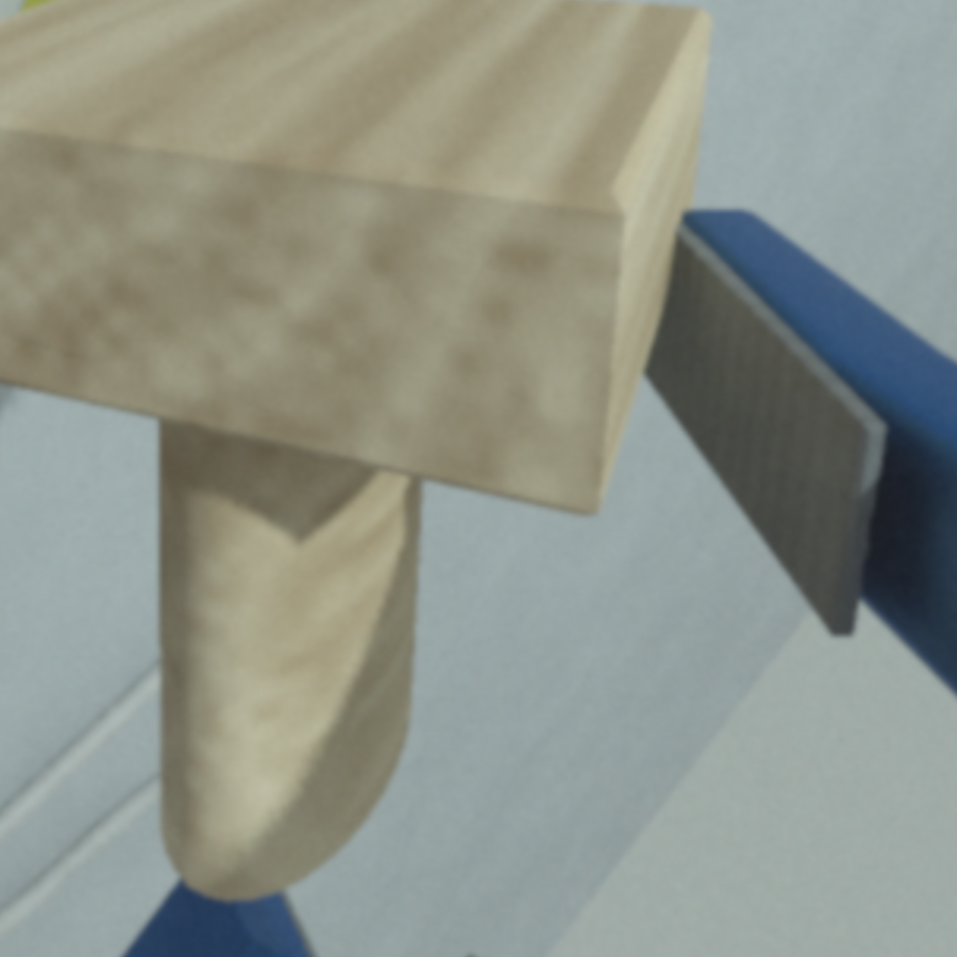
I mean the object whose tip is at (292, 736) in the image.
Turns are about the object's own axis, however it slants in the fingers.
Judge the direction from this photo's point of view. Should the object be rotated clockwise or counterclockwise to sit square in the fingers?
Counterclockwise
